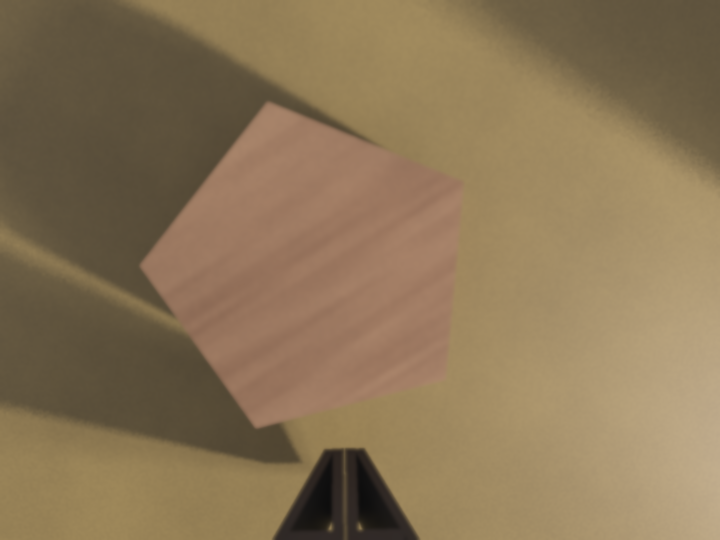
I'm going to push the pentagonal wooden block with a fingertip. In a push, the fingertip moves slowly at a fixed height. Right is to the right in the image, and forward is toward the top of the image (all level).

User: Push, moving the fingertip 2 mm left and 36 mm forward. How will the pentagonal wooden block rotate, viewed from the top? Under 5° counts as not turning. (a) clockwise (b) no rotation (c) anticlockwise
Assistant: b

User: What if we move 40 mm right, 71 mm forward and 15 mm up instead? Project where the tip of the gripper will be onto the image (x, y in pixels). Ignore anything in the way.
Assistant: [600, 105]

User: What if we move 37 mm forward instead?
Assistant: [343, 301]
